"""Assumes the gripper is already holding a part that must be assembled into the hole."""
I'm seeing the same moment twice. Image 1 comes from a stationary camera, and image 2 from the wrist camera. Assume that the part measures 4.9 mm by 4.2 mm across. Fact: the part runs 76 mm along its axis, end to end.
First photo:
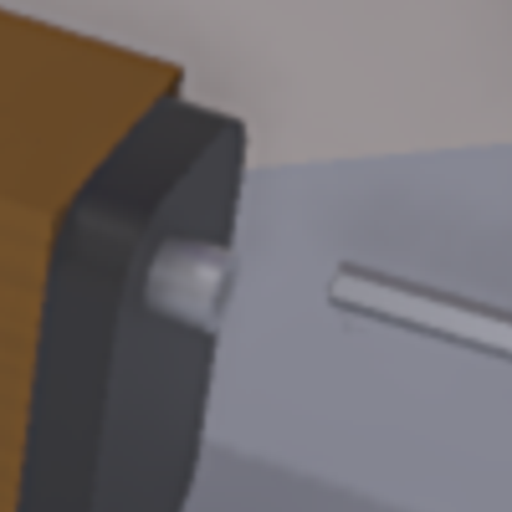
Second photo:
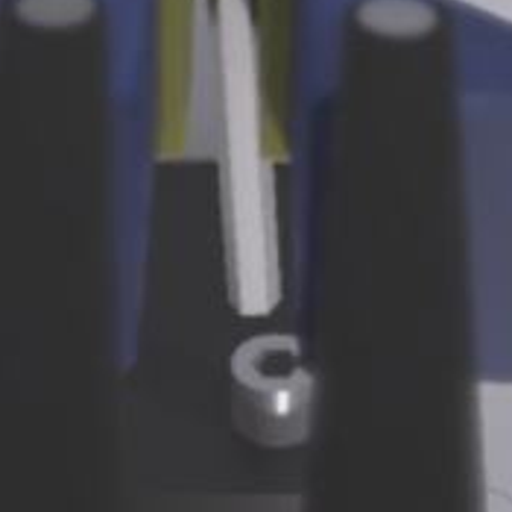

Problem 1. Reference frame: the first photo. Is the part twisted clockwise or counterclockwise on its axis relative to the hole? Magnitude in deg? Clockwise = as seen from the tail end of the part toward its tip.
0.0°
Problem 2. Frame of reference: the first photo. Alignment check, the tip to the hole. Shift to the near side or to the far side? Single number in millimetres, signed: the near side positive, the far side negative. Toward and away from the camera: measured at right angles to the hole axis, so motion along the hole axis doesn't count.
-0.8
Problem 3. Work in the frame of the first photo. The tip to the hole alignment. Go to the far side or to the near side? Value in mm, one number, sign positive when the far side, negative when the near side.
+0.8
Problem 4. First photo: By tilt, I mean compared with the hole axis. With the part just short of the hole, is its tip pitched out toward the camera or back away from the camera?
Out toward the camera
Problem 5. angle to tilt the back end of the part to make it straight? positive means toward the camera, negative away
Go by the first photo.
+2.2°
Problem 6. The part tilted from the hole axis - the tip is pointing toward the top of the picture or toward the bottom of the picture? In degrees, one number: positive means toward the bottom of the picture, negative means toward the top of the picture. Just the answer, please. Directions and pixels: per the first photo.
+1.7
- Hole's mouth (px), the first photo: (223, 292)
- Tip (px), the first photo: (334, 282)
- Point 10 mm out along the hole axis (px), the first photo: (314, 324)
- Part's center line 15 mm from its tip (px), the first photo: (477, 326)
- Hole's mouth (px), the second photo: (275, 362)
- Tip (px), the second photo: (254, 302)
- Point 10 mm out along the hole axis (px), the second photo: (275, 280)
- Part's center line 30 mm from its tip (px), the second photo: (236, 23)
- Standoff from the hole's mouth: 10.7 mm
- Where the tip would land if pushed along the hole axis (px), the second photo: (255, 391)
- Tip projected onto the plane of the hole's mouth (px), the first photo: (236, 249)
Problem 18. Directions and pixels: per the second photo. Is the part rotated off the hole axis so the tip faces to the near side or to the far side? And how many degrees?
Far side, 0.2°
